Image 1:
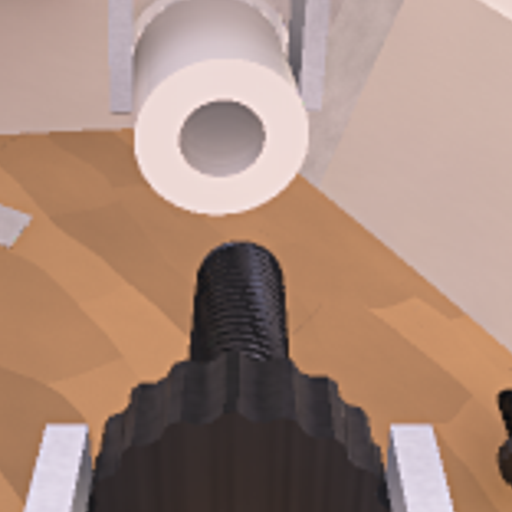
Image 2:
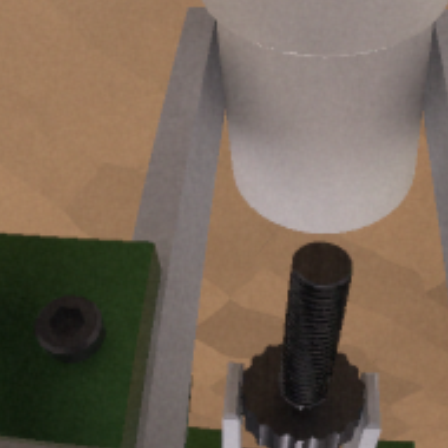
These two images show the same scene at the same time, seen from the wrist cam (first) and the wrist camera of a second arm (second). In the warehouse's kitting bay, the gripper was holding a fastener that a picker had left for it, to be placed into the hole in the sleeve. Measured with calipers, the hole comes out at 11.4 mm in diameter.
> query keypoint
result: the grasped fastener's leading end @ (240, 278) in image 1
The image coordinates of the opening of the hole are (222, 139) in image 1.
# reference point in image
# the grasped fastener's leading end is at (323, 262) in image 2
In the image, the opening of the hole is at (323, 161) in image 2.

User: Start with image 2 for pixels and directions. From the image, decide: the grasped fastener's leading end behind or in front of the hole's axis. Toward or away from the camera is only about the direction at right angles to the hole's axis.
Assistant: Behind
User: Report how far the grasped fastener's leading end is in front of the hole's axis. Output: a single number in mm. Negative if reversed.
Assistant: -4.0
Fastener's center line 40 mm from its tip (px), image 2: (302, 395)
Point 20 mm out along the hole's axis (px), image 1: (236, 212)
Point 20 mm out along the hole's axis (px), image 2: (324, 253)
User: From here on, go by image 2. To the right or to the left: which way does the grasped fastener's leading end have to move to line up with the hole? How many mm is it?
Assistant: Right, 0.2 mm
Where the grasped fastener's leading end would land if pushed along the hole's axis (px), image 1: (219, 165)
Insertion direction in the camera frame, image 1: [-0.17, -0.69, 0.71]
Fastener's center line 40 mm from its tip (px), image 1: (238, 498)
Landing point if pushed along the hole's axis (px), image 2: (322, 138)
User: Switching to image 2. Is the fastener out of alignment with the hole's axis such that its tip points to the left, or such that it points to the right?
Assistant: Right
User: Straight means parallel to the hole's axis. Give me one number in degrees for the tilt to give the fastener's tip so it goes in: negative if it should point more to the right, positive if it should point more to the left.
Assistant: +6°
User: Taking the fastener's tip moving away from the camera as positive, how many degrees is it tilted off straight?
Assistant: 7°
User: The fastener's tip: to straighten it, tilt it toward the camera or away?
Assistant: Toward, by 7°.
